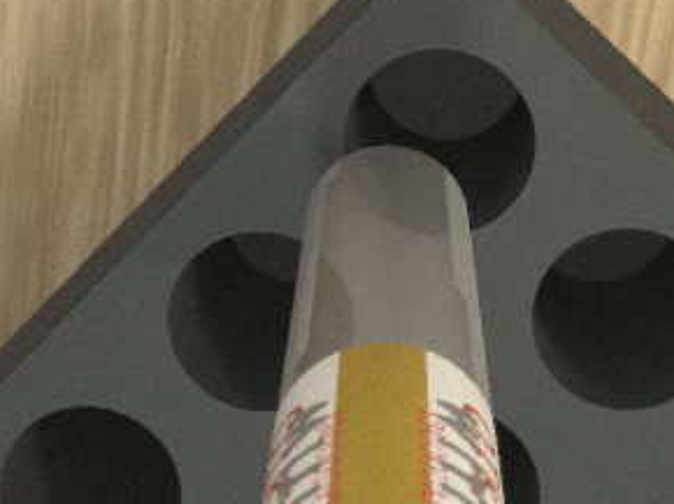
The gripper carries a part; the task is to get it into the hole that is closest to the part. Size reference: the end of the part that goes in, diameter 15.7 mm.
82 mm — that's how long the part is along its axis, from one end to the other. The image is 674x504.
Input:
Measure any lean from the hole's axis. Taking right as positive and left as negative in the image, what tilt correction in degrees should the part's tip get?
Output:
4°

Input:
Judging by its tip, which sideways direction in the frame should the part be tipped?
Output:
Right

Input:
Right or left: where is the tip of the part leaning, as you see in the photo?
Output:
left

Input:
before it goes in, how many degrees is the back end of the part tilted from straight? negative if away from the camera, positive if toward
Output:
-4°

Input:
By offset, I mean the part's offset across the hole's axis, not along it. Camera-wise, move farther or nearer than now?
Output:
Nearer

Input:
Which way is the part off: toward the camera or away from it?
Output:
Away from the camera, 6.3 mm.

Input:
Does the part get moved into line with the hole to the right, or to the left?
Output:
right

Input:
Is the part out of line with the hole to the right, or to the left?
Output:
left
